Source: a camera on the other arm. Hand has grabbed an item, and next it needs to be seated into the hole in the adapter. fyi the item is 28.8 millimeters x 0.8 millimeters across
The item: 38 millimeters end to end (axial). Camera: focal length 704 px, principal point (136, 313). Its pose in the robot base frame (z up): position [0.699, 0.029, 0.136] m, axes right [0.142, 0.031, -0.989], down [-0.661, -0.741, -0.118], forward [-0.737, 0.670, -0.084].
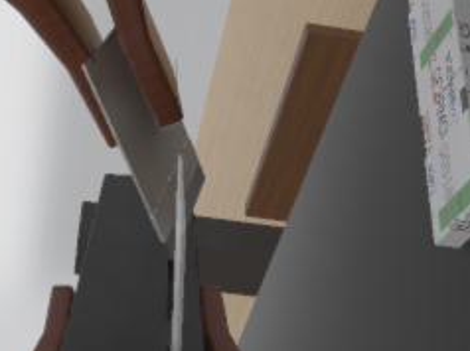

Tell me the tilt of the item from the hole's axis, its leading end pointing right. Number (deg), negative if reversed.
22
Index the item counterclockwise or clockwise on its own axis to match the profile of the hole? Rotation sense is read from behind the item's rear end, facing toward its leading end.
counterclockwise
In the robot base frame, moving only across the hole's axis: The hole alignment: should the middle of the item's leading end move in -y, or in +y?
-y
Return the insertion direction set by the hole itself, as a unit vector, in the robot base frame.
[-0.94, -0.31, -0.14]
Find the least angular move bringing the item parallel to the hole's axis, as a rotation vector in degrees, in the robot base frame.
[-8, 22, 5]
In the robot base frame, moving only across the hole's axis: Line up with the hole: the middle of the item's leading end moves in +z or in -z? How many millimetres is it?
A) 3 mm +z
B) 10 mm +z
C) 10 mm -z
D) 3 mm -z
A
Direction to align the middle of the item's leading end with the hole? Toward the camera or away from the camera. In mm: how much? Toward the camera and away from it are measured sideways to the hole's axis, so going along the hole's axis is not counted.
toward, 3 mm
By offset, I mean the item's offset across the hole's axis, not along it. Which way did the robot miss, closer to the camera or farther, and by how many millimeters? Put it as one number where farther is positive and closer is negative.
+3 mm
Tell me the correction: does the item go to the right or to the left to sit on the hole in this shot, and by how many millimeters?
To the left, 3 millimeters
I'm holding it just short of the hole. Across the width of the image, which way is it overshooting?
To the right.
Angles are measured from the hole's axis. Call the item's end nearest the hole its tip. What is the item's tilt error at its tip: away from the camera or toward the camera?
The tip is off by 8° away from the camera.
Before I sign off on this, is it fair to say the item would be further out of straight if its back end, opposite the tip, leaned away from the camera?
No
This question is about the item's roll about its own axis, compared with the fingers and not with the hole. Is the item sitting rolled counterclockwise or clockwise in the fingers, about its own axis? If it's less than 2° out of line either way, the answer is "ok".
clockwise
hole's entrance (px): (172, 282)
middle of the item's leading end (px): (189, 216)
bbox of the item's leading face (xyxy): [170, 179, 205, 259]
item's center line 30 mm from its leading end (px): (129, 73)
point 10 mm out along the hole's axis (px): (174, 236)
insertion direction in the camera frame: [0.00, 0.87, 0.49]
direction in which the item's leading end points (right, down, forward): [0.39, 0.75, 0.54]
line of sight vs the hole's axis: 63°
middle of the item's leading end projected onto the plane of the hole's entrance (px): (186, 275)
